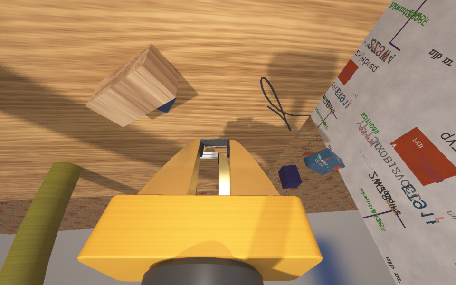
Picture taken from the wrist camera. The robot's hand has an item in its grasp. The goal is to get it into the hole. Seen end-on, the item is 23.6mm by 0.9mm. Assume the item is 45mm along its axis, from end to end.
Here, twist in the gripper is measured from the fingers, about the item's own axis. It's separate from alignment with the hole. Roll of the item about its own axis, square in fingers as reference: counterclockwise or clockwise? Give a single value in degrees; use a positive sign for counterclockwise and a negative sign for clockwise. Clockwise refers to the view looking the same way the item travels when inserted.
3
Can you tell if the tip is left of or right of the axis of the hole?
Right
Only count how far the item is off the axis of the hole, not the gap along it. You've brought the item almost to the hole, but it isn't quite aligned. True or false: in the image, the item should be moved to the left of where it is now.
True
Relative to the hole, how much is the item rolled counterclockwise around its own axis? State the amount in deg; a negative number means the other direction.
3
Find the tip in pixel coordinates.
[216, 147]
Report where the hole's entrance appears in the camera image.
[207, 154]
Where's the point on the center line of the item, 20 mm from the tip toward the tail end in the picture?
[215, 144]
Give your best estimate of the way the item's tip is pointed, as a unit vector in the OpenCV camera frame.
[-0.01, 0.20, 0.98]
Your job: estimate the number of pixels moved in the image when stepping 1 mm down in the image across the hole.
0.7
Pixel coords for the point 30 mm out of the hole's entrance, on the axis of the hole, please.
[204, 151]
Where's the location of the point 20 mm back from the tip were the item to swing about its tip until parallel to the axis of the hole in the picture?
[215, 144]
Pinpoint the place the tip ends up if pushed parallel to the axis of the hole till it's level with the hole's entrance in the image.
[218, 154]
